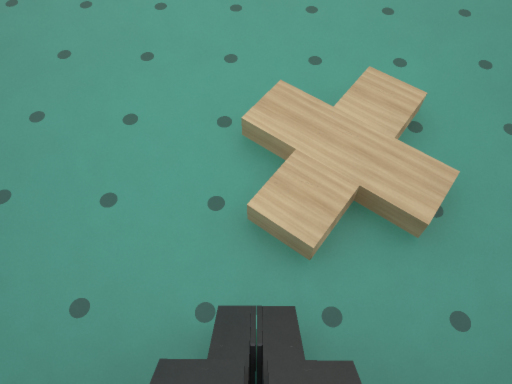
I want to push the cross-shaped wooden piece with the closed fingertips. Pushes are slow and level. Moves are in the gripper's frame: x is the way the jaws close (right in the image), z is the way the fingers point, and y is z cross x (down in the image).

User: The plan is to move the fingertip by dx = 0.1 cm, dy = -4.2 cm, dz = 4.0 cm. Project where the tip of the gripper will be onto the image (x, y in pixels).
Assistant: (259, 178)

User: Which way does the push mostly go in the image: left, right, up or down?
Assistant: up

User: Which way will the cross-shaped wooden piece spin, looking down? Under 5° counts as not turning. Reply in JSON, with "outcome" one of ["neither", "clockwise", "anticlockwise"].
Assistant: {"outcome": "clockwise"}
